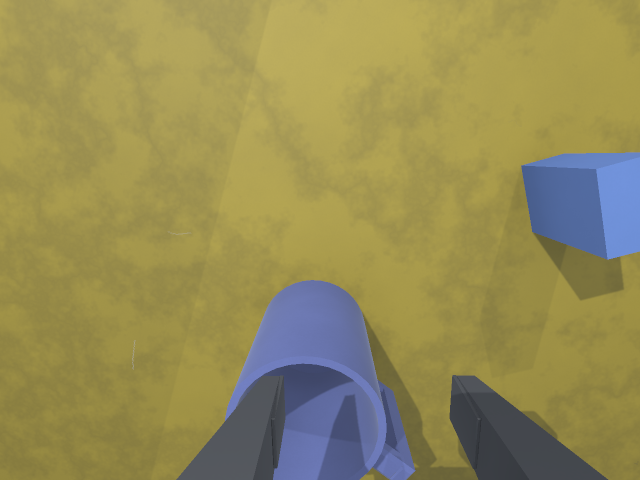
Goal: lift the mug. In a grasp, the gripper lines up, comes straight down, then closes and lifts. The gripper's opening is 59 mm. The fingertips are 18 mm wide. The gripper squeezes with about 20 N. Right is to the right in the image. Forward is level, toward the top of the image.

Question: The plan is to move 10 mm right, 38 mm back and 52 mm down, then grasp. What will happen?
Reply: It's held firmly, and lifts cleanly.

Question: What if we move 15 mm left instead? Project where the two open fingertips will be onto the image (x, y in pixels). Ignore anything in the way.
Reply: (242, 396) and (407, 396)
